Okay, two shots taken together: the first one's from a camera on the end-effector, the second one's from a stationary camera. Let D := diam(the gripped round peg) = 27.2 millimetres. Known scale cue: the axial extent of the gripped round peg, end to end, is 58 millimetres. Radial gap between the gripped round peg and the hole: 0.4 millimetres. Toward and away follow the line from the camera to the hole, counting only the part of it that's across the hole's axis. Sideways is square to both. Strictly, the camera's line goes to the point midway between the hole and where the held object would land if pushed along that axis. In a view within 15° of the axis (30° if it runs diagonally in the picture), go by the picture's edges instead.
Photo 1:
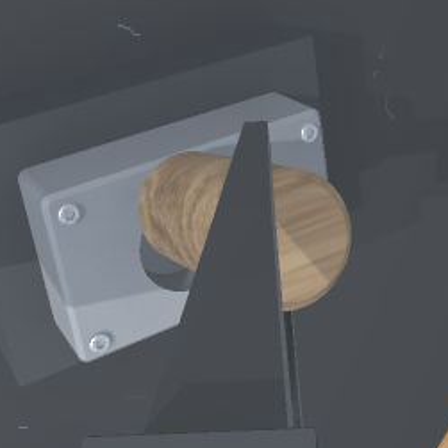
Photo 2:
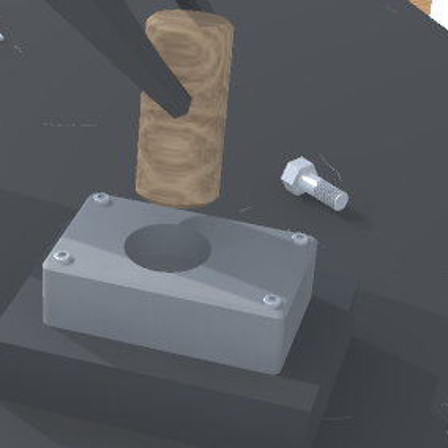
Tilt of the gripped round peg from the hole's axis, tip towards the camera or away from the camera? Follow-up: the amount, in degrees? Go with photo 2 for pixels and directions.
towards, 13°
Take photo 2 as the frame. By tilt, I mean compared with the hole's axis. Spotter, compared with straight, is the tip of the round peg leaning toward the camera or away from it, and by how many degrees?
Toward the camera, 13°
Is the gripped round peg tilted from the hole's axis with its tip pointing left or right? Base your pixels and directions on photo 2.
left
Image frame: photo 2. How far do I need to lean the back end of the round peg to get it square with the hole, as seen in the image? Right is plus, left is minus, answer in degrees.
-2°
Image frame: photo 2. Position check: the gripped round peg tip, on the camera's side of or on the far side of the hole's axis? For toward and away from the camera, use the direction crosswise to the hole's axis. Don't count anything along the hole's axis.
far side
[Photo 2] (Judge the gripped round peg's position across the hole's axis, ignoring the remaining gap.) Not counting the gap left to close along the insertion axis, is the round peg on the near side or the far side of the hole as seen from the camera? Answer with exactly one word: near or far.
far
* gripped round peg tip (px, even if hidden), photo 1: (189, 205)
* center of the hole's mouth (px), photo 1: (189, 241)
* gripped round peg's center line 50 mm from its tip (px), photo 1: (275, 235)
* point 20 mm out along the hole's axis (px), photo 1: (224, 270)
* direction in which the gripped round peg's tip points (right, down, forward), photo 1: [-0.41, -0.04, 0.91]
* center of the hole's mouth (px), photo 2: (167, 247)
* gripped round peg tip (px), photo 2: (176, 196)
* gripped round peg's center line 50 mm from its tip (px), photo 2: (188, 43)
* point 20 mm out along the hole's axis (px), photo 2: (170, 194)
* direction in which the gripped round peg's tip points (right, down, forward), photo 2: [-0.08, 0.90, 0.42]
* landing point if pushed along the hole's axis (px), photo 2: (175, 222)
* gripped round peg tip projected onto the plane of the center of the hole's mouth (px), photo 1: (173, 193)
